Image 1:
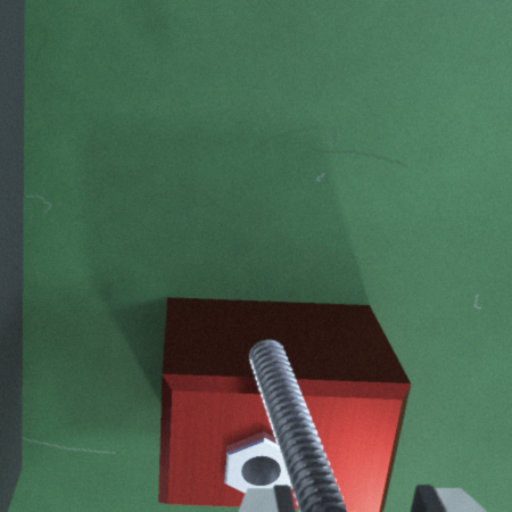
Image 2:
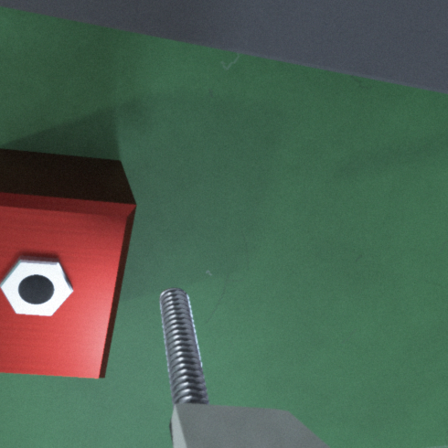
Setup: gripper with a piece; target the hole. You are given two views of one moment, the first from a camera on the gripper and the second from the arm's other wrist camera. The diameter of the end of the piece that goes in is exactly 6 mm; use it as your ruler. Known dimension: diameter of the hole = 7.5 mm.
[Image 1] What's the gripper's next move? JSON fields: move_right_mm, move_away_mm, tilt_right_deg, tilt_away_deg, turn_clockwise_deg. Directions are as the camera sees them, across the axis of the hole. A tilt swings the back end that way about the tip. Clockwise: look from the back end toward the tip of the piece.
{"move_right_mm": -4.2, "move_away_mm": 27.8, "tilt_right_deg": -7, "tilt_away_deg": -7, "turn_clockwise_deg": 0}
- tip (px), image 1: [265, 352]
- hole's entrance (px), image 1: [261, 471]
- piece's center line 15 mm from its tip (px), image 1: [292, 425]
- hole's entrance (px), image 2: [36, 289]
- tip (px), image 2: [173, 297]
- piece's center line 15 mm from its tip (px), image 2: [183, 359]
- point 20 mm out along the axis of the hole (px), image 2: [30, 364]
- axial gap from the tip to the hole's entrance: 1.5 mm
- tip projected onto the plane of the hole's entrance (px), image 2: [171, 292]
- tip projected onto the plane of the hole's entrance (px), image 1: [264, 346]
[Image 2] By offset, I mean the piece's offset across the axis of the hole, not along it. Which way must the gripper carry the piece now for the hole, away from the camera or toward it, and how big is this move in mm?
Toward the camera, 5.7 mm.
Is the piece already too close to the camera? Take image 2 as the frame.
No
